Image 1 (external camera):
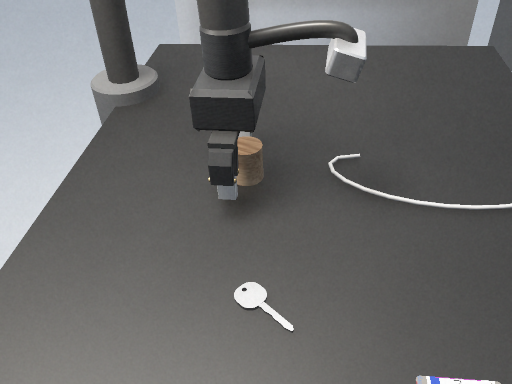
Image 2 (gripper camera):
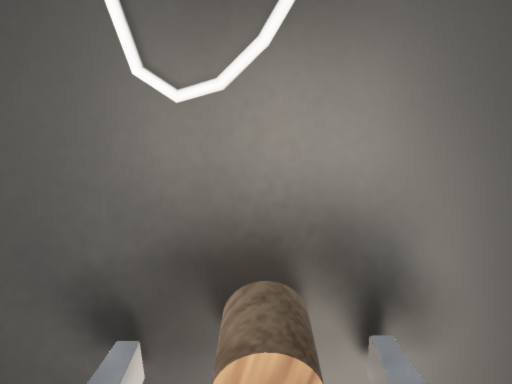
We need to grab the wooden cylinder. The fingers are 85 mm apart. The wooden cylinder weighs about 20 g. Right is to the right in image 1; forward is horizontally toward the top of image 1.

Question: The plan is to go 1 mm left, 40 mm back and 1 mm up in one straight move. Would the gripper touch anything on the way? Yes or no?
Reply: Yes
